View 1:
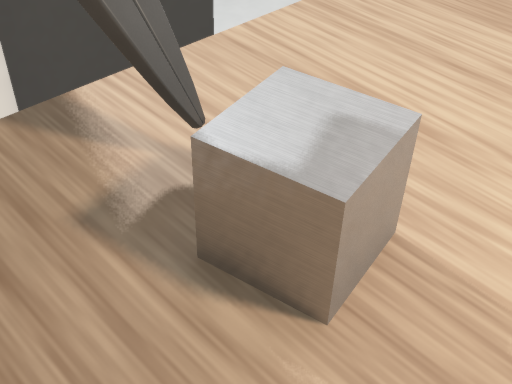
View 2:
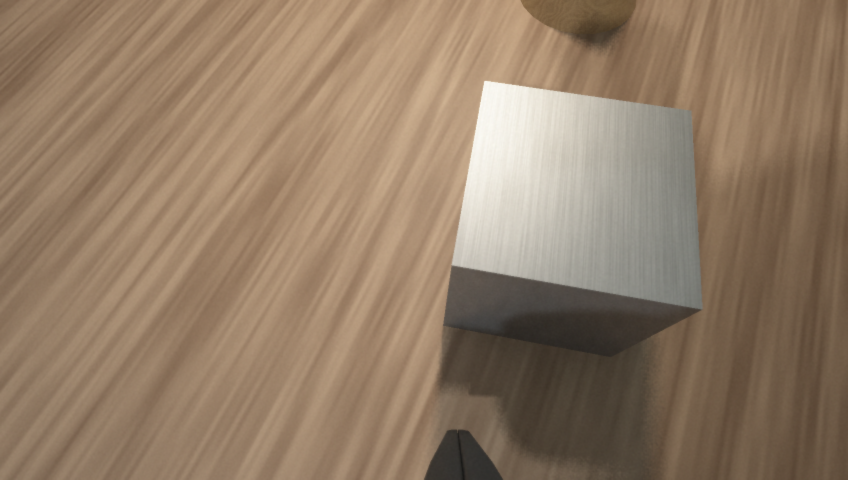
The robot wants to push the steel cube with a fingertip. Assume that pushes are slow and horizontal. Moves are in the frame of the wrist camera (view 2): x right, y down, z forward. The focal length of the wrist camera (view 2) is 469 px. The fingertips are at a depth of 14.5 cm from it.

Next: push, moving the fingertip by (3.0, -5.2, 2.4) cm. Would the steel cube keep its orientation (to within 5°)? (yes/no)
yes

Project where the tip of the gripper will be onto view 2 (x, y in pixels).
(535, 263)

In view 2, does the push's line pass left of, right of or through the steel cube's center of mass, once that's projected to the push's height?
Through it

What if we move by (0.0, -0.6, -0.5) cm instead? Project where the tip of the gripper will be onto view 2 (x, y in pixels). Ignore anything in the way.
(458, 422)
